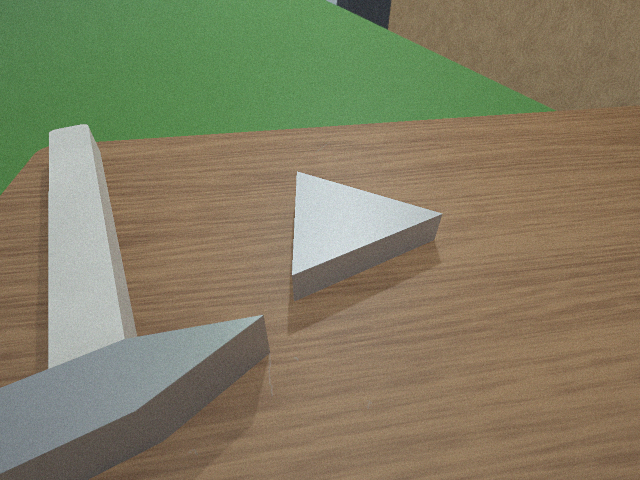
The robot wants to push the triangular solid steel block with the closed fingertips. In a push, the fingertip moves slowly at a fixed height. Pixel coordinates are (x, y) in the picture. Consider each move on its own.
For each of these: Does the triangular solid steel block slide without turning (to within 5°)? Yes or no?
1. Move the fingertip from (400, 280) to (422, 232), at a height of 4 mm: No
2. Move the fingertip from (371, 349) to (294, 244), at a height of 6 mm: No
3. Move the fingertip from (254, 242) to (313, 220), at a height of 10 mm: No
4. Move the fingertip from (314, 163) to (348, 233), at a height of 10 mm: No
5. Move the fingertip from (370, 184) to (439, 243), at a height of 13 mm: No
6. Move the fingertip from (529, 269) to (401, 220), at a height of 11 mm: No
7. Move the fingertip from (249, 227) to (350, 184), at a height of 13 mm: No
